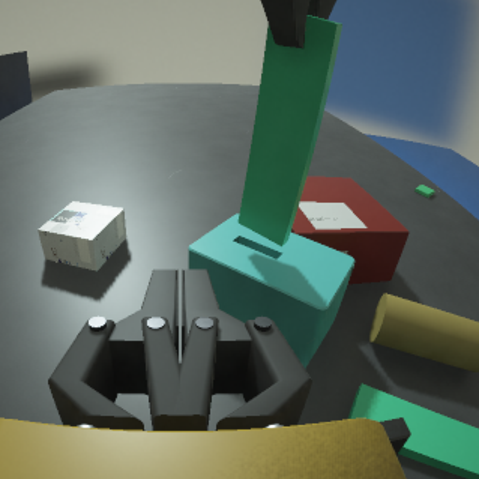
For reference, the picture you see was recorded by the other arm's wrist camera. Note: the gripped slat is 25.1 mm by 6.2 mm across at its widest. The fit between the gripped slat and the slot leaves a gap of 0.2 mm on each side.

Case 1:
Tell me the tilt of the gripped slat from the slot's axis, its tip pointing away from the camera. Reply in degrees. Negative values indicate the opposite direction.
9

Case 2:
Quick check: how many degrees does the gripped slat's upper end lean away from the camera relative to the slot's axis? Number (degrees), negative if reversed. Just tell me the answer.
-9

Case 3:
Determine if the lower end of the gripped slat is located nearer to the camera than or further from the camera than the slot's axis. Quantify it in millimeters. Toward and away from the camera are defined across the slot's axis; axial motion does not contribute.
0.6 mm nearer

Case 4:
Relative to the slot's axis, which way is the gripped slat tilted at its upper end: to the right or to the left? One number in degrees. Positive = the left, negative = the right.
-4

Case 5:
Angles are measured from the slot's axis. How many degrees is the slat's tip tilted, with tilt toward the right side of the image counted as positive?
-4°

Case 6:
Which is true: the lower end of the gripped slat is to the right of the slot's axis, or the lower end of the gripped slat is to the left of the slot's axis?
Right

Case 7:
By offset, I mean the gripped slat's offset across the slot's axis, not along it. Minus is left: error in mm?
1.5 mm
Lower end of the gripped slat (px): (262, 231)
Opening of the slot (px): (257, 246)
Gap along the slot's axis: 9.4 mm
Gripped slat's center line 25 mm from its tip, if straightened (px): (269, 183)
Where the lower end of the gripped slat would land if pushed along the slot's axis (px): (260, 248)
